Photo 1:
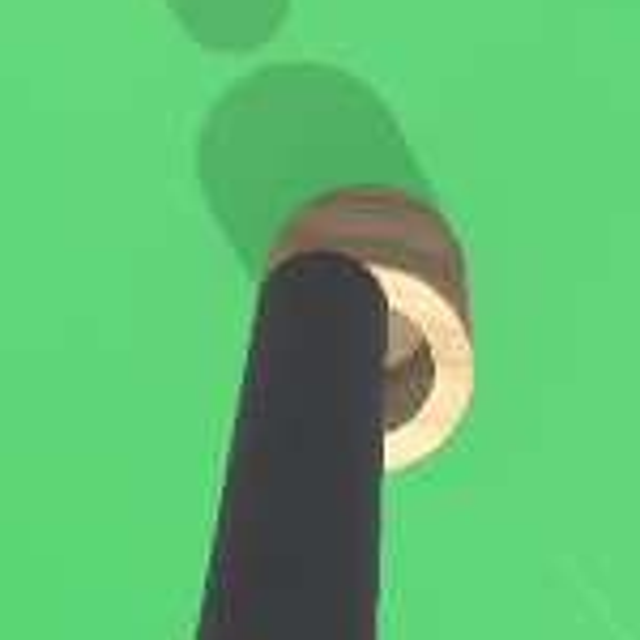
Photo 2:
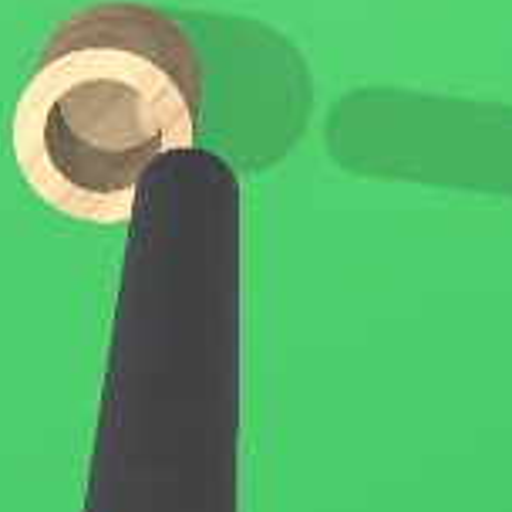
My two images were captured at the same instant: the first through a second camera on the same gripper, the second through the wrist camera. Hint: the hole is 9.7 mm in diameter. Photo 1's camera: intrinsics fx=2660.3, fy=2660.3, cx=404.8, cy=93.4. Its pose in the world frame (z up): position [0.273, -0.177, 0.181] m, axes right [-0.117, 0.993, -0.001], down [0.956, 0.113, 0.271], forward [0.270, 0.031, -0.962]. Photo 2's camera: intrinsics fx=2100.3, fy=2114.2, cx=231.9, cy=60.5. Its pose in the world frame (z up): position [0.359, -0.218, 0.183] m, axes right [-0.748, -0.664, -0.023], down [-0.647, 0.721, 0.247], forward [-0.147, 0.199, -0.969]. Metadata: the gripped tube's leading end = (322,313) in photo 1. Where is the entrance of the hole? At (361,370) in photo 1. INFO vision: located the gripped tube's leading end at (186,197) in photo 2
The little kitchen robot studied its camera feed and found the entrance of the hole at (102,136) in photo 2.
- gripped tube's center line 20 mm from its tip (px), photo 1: (309,435)
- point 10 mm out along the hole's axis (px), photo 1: (358,429)
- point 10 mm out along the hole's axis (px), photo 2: (92,172)
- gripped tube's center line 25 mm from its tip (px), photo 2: (177,316)
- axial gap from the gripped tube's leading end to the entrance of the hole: 8.9 mm
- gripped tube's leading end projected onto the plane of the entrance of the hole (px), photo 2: (191,163)
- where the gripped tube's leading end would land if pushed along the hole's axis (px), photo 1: (326,265)
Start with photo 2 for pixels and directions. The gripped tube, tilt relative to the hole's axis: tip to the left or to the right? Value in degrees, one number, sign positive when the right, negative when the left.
-1
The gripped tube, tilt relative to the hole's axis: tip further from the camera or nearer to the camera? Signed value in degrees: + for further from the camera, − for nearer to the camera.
0
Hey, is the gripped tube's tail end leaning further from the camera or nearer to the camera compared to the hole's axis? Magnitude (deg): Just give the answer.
0°
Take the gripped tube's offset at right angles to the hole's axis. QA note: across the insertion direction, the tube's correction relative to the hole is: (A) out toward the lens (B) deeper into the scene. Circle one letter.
A
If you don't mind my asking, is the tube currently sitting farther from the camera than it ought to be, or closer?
farther
